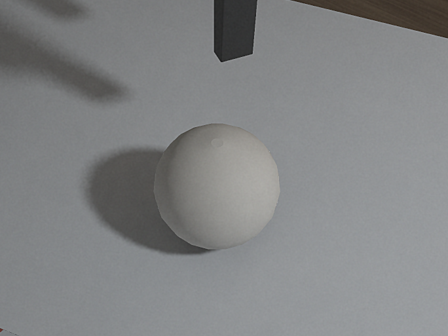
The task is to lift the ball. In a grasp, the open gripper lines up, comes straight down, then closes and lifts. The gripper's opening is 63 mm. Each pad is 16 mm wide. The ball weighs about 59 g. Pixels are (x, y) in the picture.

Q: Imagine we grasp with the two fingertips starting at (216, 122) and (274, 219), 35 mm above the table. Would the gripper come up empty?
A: No
